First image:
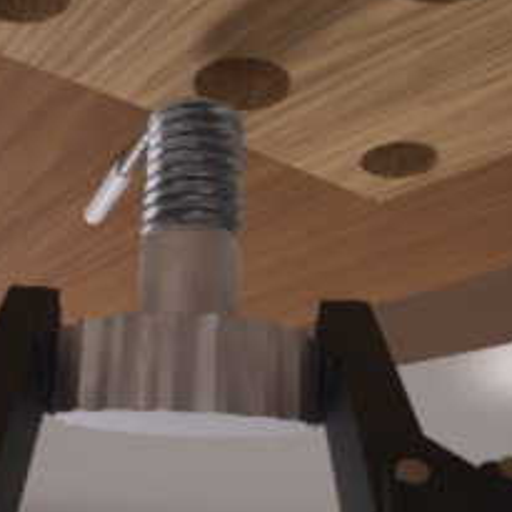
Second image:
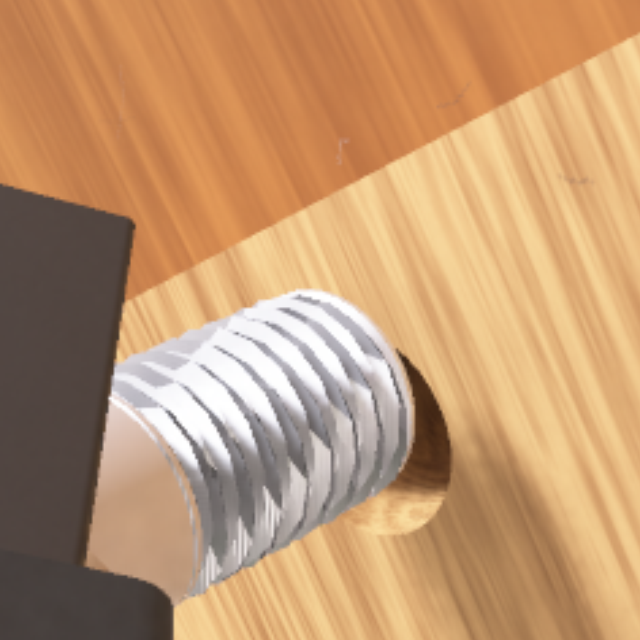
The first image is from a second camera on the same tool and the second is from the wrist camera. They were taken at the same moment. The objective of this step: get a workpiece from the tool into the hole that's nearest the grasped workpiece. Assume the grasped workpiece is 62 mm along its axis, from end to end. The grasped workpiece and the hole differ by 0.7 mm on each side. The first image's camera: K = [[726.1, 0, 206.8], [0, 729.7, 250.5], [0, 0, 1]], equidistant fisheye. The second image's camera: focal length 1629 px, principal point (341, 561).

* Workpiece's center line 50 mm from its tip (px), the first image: (186, 362)

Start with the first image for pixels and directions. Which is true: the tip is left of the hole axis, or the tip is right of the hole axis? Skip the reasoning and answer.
Left
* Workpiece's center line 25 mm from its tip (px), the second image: (130, 493)
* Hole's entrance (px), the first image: (242, 85)
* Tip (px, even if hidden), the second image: (333, 392)

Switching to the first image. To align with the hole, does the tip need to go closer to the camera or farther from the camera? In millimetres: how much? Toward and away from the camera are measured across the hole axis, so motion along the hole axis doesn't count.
Farther, 0.4 mm

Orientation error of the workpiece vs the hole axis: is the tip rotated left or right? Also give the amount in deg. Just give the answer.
0.0 degrees

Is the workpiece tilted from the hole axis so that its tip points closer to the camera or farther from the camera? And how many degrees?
0.0 degrees
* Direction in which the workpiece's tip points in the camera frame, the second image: [0.64, -0.39, 0.67]
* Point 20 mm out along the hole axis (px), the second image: (220, 509)
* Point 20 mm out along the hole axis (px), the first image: (241, 170)
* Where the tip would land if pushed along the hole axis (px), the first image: (199, 83)
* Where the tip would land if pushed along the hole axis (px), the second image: (393, 362)
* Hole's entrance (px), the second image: (362, 433)
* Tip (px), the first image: (197, 119)

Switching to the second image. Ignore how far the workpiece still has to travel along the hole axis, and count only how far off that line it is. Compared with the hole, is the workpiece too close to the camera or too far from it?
Too close

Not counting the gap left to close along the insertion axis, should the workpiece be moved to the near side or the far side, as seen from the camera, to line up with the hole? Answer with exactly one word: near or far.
far

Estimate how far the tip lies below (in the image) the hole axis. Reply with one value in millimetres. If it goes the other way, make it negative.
-4.6
